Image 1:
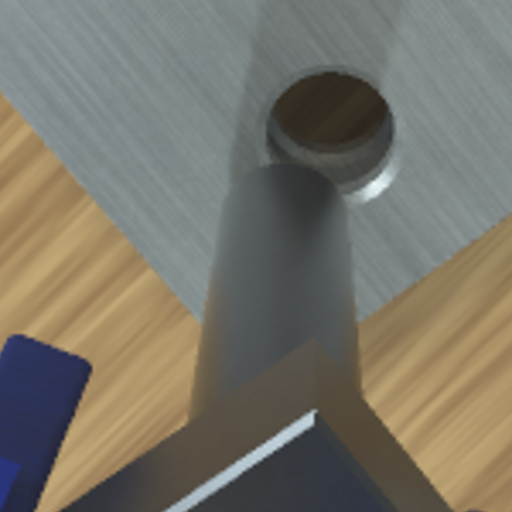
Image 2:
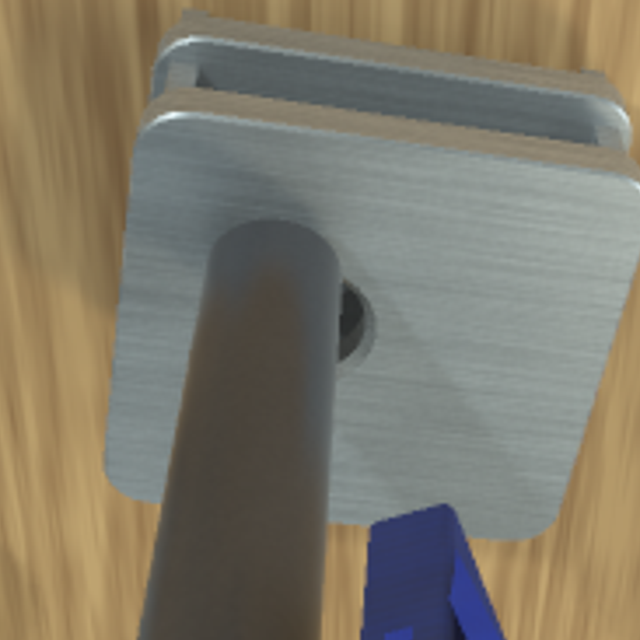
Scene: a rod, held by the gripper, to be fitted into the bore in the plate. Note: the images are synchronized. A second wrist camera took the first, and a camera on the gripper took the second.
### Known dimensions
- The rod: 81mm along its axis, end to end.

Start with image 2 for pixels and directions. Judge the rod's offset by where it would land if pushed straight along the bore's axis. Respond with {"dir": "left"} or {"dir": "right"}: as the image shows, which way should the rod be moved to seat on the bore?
{"dir": "right"}
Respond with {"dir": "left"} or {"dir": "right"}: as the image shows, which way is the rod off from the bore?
{"dir": "left"}
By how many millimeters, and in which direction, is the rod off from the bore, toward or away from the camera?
9.8 mm toward the camera
